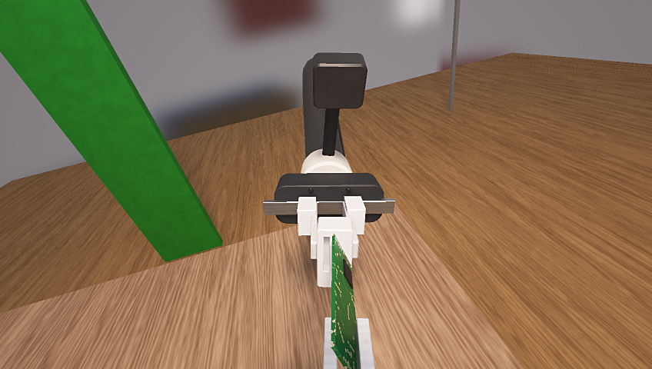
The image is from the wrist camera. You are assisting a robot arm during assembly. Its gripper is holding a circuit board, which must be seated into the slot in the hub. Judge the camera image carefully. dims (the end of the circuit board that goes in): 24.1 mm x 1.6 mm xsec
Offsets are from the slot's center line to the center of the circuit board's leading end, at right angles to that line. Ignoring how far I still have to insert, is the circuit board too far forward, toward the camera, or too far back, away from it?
It's too far forward.
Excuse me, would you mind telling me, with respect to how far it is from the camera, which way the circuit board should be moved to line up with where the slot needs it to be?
Farther from the camera
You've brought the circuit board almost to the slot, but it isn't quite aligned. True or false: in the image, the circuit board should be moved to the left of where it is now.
True
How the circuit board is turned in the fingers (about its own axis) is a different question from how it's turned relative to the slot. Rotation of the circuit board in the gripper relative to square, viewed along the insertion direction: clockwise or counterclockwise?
Counterclockwise
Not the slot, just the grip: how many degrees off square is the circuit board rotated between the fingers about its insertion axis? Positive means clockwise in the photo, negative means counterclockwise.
-25°
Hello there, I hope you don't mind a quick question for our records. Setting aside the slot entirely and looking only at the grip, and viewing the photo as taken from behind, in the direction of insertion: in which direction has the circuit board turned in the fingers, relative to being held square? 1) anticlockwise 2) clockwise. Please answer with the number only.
1
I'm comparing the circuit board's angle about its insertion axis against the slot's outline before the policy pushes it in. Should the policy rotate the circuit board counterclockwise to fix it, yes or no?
No.
